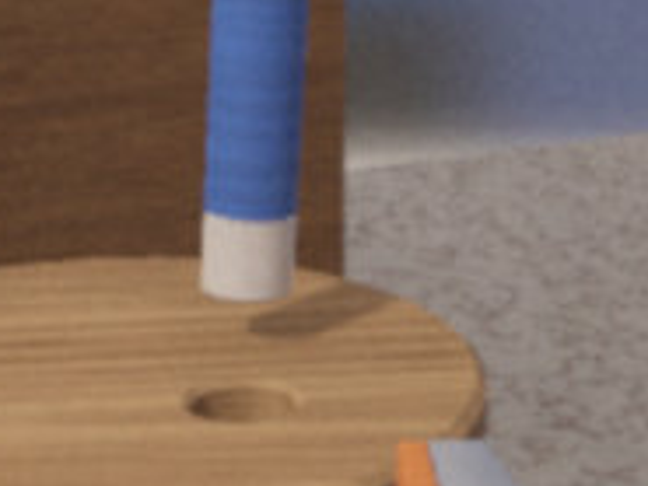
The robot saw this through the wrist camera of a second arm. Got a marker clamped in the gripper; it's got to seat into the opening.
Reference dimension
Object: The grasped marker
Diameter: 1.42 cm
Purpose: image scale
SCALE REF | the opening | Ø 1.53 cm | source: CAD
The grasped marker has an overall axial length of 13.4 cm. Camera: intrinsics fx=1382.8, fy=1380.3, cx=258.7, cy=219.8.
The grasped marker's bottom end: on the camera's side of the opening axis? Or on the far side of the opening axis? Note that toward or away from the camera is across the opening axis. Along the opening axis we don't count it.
far side
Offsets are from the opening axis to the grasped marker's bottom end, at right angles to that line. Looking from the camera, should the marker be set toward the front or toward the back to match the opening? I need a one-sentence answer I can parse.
It should be set toward the front.
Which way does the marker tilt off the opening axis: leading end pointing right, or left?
left
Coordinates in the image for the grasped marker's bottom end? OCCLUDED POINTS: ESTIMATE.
(246, 293)
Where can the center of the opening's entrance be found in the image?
(243, 399)
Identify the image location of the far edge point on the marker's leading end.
(246, 282)
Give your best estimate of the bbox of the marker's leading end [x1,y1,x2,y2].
[208, 282, 285, 304]
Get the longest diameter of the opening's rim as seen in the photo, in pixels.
108 px
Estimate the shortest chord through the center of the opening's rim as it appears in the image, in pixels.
40 px
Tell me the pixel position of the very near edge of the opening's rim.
(243, 420)
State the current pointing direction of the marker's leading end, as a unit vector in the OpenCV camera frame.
[-0.05, 0.97, 0.24]
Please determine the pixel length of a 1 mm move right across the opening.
7.1
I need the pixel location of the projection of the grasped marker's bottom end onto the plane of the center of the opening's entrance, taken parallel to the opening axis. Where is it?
(247, 342)
